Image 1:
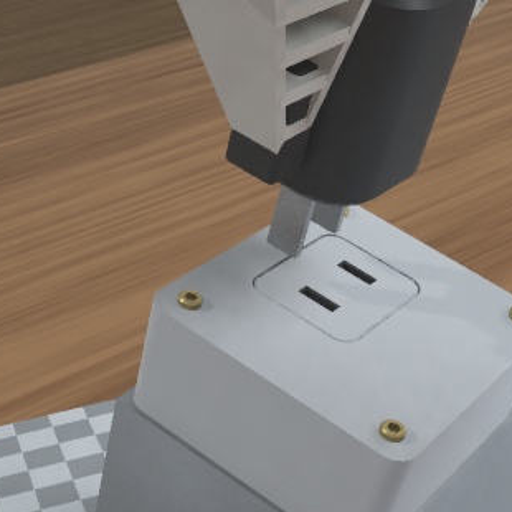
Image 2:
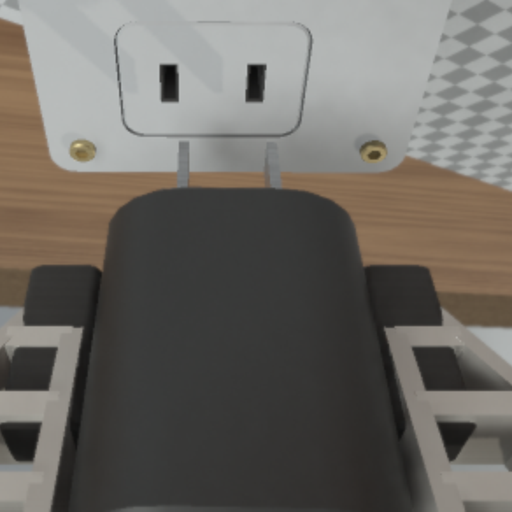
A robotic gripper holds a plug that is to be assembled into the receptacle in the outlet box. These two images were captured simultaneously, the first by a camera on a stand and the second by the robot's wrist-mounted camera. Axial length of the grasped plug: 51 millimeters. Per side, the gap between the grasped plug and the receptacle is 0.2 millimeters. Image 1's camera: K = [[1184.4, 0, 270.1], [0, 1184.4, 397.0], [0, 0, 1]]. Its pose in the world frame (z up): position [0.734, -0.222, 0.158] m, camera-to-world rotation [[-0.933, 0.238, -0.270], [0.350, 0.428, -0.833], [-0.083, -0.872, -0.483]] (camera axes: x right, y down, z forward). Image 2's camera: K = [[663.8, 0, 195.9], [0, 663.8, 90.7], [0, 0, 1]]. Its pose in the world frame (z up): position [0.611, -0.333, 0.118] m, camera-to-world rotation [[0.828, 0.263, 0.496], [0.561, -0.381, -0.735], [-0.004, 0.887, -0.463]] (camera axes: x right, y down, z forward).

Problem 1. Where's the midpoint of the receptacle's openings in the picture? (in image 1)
(338, 285)
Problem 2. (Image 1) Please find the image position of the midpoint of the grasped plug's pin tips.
(302, 237)
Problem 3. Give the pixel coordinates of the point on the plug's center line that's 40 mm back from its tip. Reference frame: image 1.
(364, 26)
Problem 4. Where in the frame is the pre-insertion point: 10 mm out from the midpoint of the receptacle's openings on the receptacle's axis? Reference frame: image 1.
(353, 239)
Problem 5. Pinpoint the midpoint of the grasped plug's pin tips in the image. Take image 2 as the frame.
(227, 155)
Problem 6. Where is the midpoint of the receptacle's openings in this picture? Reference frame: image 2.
(212, 83)
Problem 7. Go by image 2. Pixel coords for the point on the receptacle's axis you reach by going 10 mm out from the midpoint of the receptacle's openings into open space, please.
(213, 131)
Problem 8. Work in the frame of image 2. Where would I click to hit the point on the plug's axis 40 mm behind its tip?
(234, 438)
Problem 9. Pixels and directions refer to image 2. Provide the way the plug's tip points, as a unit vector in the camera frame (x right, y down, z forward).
[0.02, -0.66, 0.75]
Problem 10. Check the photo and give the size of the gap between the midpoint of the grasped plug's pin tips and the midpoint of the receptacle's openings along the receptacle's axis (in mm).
6.5 mm
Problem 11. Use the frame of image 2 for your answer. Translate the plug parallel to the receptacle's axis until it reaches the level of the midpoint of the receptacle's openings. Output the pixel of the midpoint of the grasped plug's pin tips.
(225, 124)
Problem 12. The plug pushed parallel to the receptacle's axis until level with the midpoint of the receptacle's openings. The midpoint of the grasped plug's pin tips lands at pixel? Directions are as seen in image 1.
(294, 267)
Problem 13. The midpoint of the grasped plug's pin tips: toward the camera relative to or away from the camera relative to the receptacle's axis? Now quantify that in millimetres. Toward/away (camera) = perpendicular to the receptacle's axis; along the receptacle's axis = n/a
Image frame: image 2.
Away, 8.5 mm
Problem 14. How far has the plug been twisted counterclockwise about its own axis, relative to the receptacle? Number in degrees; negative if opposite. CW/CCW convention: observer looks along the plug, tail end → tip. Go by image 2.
0
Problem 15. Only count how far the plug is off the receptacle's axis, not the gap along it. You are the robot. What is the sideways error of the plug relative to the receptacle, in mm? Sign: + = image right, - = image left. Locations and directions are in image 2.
+1.8 mm
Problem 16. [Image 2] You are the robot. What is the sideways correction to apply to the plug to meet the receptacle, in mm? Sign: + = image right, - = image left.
-1.8 mm
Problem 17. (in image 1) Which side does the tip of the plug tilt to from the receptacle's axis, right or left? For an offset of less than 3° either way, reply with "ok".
ok
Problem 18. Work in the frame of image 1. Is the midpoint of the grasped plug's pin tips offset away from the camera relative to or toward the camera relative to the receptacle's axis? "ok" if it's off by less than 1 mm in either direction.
Away
